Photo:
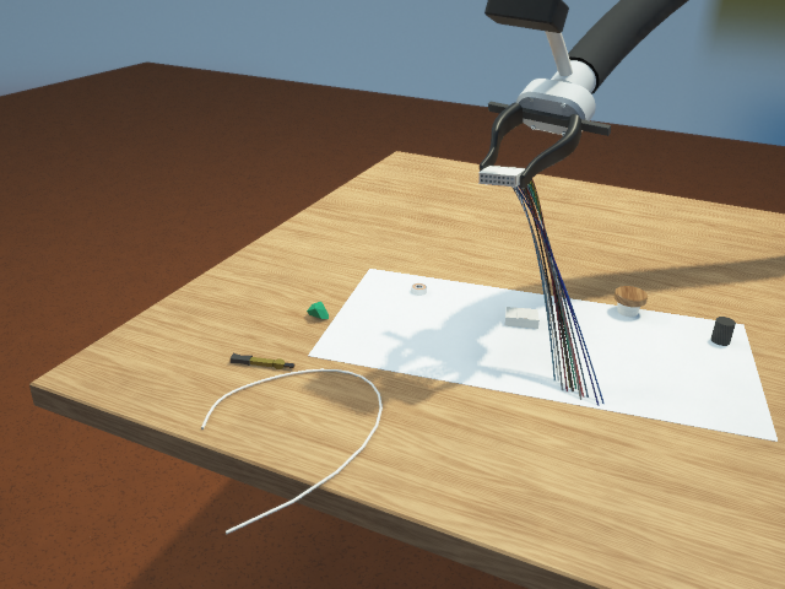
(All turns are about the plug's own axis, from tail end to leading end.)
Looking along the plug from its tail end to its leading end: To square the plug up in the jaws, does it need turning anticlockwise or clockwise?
Anticlockwise
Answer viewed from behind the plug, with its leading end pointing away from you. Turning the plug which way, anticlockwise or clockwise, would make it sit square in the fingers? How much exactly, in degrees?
Anticlockwise, 7 deg
